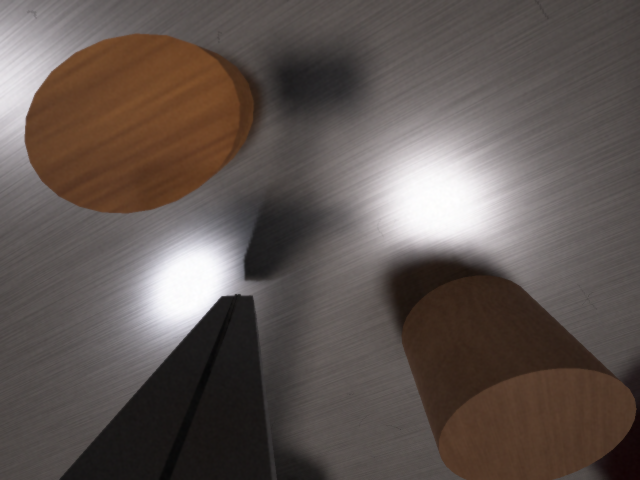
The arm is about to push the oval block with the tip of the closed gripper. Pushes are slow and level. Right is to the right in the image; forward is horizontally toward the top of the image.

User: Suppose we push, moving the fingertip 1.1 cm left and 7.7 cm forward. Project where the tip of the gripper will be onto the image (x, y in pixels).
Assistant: [169, 84]

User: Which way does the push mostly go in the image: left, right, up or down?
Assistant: up

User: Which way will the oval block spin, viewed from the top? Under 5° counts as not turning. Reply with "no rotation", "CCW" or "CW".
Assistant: CCW

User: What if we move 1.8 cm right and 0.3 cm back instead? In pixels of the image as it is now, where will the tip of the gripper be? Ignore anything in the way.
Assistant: [284, 307]

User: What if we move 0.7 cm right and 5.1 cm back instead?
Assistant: [266, 390]
